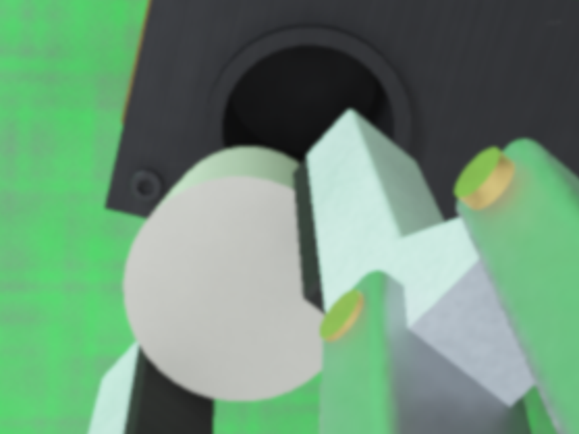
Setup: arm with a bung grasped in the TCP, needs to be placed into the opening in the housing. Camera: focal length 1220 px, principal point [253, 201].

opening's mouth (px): [308, 129]
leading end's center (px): [248, 228]
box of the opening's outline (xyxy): [222, 45, 393, 210]
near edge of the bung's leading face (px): [245, 147]
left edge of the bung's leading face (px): [166, 230]
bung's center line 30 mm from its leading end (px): [240, 286]
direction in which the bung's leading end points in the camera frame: [0.03, -0.20, 0.98]
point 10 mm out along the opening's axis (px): [310, 149]
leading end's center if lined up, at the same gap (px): [311, 158]
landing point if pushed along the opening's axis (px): [250, 195]
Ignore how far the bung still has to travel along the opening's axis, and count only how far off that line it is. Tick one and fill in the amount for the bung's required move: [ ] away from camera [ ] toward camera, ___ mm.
Toward camera, 9.8 mm
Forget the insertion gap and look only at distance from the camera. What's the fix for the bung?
Move it toward the camera.
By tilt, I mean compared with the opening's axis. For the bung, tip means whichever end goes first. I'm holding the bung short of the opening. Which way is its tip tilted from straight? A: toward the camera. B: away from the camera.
B
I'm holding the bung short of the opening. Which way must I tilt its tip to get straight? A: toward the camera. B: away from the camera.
A
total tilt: 7°
